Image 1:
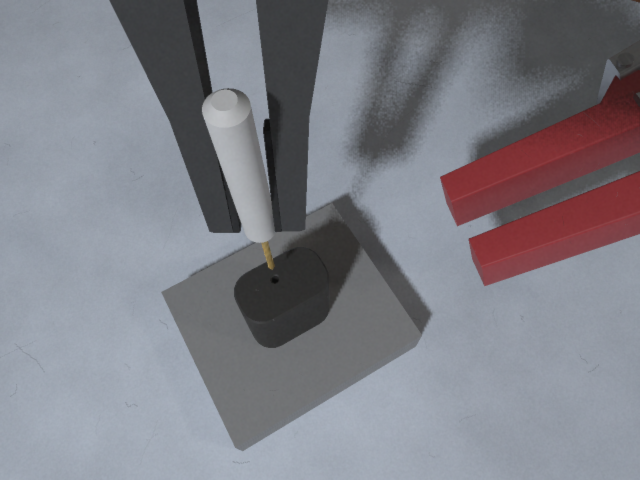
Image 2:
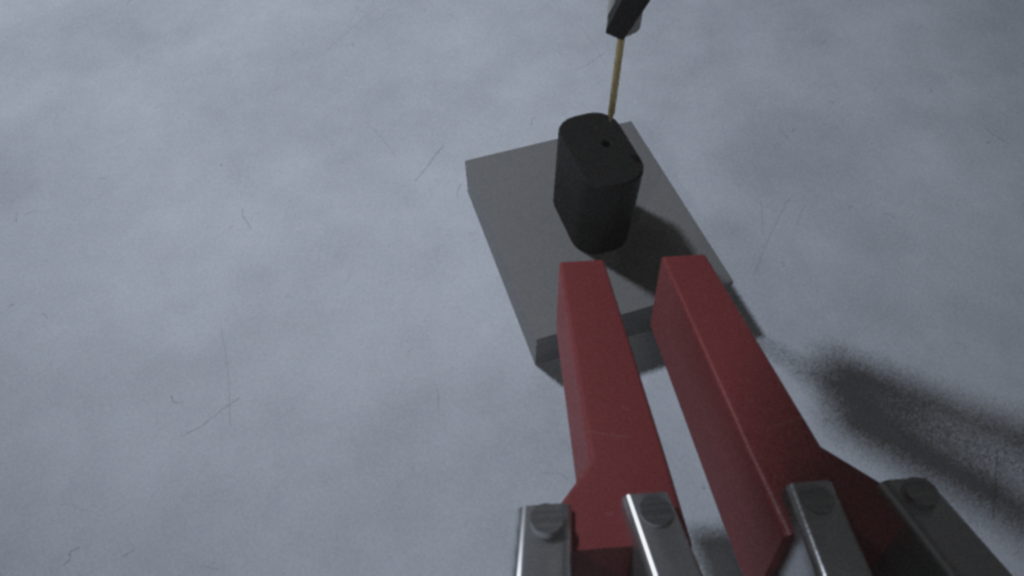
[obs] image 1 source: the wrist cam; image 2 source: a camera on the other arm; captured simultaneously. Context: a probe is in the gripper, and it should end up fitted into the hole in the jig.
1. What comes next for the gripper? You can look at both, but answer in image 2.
It's lined up and straight, so push it straight in.
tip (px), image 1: (272, 269)
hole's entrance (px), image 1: (275, 279)
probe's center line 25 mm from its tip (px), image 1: (263, 236)
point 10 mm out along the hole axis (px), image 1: (271, 267)
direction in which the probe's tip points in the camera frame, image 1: [0.02, 0.41, 0.91]
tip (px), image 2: (610, 121)
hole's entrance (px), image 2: (606, 143)
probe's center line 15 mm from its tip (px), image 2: (615, 77)
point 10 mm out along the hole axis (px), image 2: (610, 117)
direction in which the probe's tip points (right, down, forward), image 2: [0.03, 0.56, 0.83]
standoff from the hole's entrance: 8.4 mm
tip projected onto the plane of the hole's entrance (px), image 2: (606, 143)
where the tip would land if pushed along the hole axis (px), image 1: (274, 279)
